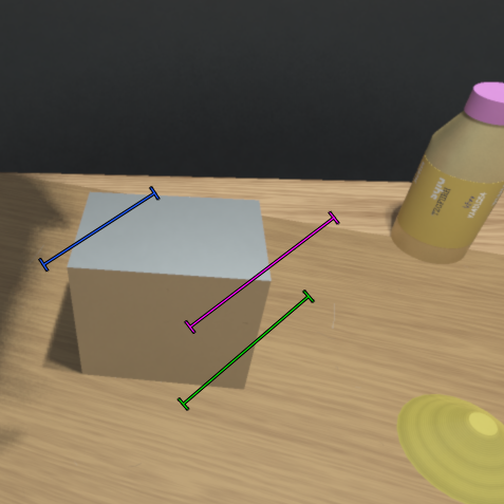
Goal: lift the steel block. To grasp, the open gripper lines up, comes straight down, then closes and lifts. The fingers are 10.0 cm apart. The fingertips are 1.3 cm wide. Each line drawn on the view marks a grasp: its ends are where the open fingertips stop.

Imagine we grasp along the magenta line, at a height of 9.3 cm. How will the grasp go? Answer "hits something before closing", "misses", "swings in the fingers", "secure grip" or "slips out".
misses
